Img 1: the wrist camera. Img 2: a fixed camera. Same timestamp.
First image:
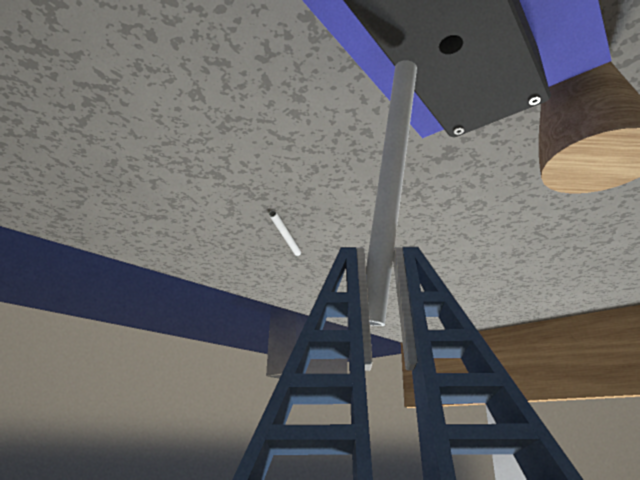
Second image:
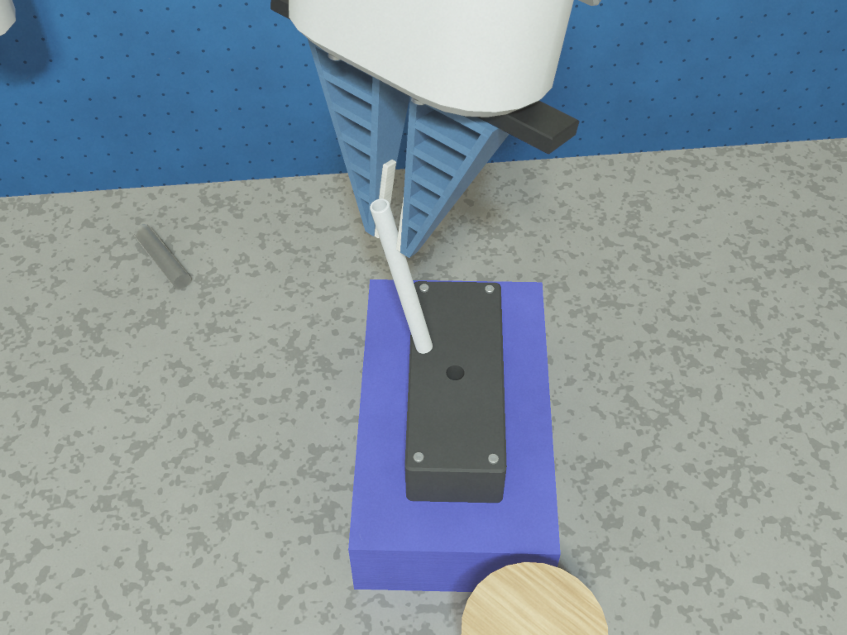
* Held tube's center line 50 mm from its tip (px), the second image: (399, 269)
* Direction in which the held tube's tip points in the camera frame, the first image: [0.17, -0.93, 0.32]
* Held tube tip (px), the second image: (424, 346)
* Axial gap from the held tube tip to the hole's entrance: 8.4 mm
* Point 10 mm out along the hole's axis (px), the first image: (454, 66)
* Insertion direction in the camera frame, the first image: [0.02, -0.90, 0.43]
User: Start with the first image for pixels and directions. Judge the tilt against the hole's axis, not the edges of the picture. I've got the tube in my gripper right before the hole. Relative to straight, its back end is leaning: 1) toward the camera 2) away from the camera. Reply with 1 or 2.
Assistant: 2
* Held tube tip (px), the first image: (405, 68)
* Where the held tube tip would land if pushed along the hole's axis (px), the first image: (404, 50)
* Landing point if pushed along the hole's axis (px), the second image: (424, 358)
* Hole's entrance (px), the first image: (450, 44)
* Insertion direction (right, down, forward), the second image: [0.01, 0.63, 0.78]
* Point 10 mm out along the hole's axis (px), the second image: (455, 359)
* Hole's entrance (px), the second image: (455, 372)
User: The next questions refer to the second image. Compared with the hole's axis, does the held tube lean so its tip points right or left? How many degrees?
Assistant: Right, 11 degrees
